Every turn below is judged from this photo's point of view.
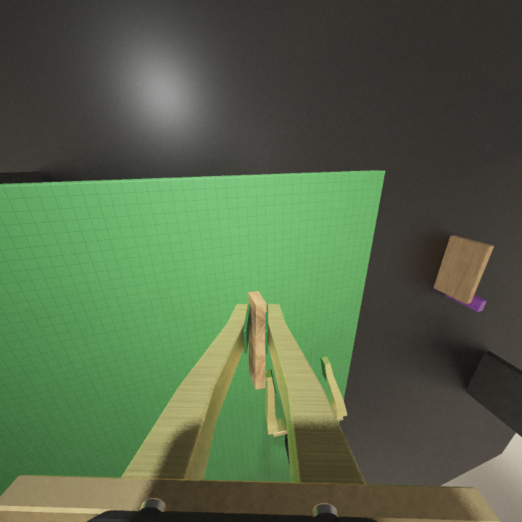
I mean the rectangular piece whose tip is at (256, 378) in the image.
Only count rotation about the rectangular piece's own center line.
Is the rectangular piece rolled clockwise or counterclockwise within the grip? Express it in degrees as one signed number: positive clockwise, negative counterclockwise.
-18.6
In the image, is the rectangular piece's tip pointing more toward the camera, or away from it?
away
